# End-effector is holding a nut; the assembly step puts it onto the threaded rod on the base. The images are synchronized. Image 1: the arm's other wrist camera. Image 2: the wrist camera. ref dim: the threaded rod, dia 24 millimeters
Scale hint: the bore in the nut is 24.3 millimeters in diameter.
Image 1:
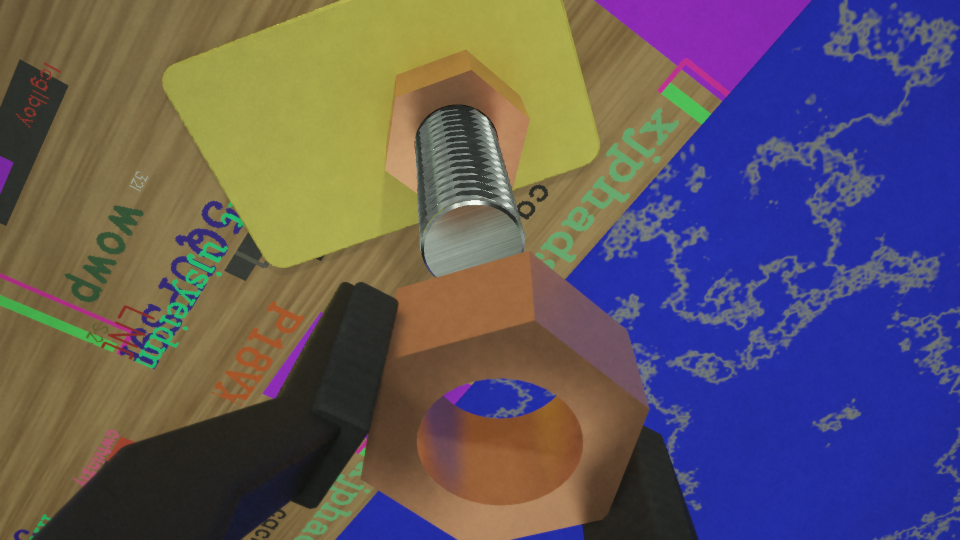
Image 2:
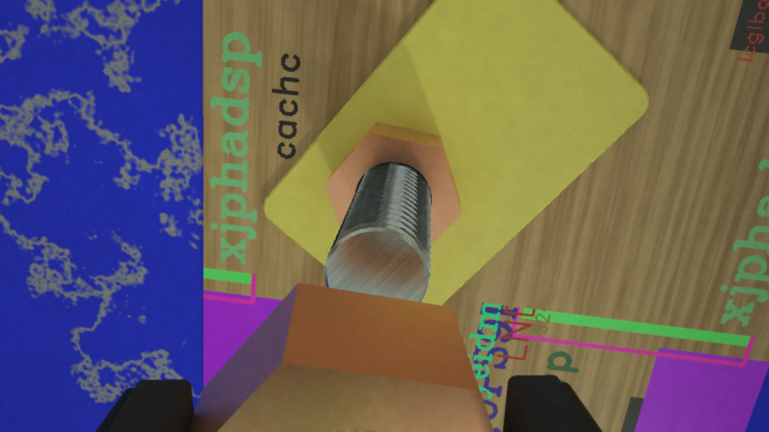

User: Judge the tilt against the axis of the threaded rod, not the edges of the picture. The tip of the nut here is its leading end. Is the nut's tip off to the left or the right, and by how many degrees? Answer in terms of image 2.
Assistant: The left, 7°

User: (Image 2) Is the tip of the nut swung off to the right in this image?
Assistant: No.

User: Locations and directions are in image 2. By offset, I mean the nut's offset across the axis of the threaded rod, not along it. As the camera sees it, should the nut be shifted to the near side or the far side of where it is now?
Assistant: the near side

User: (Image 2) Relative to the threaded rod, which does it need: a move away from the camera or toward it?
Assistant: toward
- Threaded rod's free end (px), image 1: (473, 248)
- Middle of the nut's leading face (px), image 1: (499, 362)
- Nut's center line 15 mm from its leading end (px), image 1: (499, 421)
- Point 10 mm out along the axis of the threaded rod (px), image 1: (477, 272)
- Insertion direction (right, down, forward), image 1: [-0.09, -0.53, 0.84]
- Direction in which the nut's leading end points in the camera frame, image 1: [0.02, -0.48, 0.88]
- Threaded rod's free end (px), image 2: (376, 277)
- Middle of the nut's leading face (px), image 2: (351, 406)
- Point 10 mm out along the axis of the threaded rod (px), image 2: (371, 298)
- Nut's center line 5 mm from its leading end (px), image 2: (351, 428)
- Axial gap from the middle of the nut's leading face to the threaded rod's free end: 42 mm
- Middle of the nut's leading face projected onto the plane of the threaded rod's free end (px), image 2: (376, 287)
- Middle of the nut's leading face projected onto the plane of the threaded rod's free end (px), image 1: (478, 240)
